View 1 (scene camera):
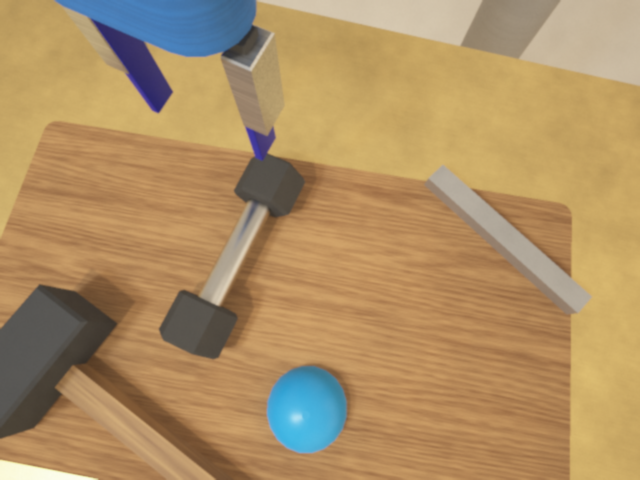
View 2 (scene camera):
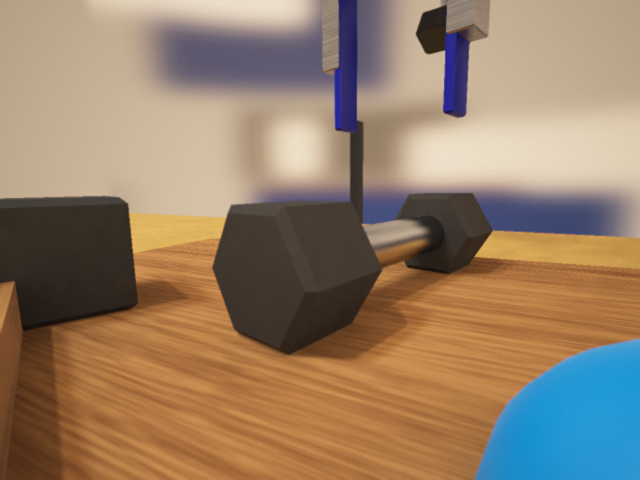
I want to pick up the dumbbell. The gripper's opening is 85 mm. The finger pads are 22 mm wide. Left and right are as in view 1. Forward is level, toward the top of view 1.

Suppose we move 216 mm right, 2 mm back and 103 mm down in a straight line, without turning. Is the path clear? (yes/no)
no
